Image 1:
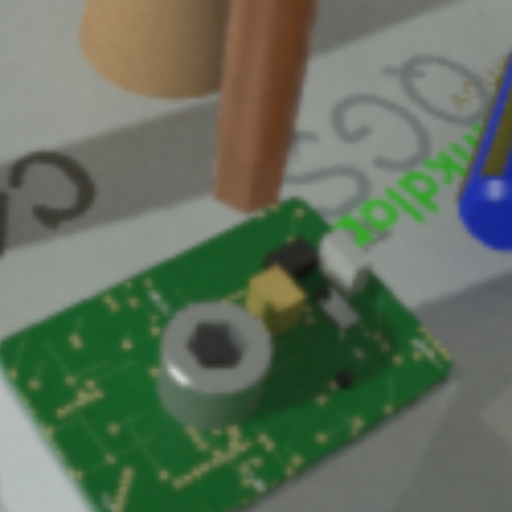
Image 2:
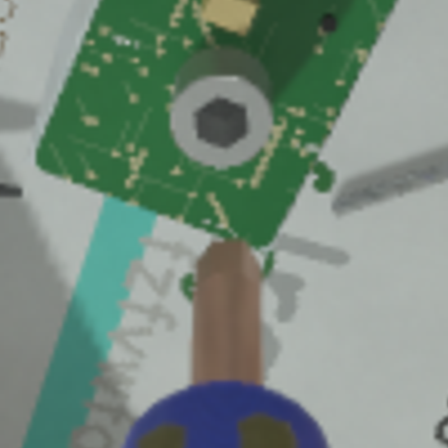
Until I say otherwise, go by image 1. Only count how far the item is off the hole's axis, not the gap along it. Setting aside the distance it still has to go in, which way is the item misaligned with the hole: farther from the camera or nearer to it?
Nearer
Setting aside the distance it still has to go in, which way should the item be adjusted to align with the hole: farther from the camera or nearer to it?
Farther
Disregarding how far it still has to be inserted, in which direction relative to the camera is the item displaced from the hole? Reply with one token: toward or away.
toward
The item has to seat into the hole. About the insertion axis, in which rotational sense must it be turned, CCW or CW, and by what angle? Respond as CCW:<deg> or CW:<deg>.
CW:22.7
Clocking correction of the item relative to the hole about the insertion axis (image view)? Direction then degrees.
CW 22.7 deg
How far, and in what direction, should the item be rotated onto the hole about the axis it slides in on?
22.7 degrees clockwise
